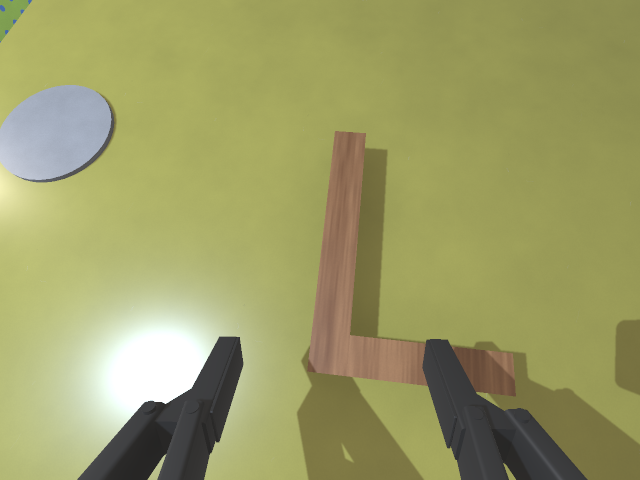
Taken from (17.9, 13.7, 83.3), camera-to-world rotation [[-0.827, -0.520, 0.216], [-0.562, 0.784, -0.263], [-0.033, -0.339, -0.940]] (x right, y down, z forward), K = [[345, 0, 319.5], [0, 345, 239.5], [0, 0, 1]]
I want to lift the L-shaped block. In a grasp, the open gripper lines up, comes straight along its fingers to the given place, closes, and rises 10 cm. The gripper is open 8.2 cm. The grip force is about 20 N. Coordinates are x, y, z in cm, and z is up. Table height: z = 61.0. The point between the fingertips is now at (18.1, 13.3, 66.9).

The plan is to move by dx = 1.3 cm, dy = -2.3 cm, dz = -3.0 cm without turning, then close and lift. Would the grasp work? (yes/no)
yes

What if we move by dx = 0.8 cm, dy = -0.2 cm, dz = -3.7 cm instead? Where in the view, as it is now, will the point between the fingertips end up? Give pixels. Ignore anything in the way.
(322, 343)

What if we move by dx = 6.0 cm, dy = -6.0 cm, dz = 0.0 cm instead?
(301, 188)

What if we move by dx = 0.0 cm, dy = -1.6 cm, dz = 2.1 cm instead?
(353, 316)

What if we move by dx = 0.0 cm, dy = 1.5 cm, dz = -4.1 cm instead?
(316, 378)
